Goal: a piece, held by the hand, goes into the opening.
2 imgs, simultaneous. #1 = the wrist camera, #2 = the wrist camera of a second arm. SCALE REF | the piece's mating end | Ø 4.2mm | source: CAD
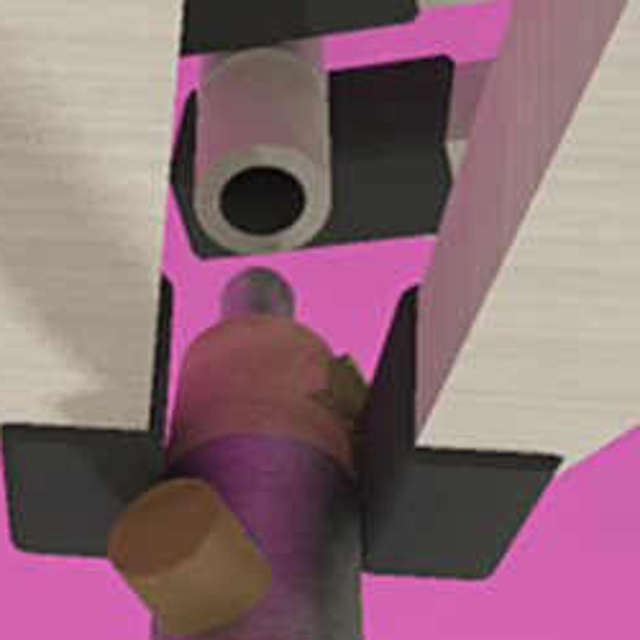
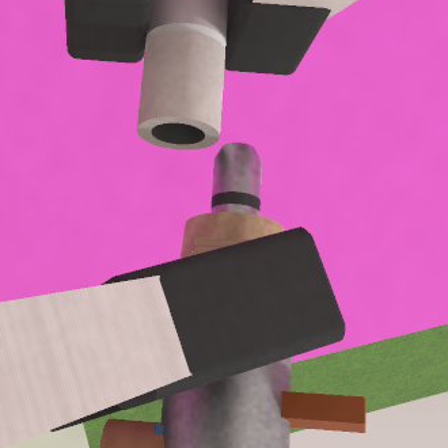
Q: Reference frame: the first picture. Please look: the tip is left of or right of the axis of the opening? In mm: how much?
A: Left, 0.3 mm
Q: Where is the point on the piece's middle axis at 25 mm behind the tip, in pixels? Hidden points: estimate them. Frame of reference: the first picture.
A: (256, 615)
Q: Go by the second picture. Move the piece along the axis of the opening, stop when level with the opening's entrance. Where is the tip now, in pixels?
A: (238, 147)
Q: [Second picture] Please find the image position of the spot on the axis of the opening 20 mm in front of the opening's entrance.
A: (159, 360)
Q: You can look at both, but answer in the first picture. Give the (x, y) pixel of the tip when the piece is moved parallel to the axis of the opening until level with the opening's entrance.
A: (257, 285)
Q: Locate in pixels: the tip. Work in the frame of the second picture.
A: (238, 149)
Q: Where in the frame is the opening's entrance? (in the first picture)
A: (262, 201)
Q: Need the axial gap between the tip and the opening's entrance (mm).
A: 0.2 mm
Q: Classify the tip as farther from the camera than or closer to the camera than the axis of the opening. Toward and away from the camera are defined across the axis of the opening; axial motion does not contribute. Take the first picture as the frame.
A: Farther
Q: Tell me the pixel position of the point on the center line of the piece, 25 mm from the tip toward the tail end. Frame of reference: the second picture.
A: (224, 438)
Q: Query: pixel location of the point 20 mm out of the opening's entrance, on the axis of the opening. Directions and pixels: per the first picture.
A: (262, 452)
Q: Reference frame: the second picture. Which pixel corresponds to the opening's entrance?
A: (178, 133)
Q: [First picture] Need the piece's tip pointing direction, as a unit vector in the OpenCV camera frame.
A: [0.08, -0.75, 0.66]
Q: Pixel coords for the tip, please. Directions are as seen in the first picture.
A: (257, 286)
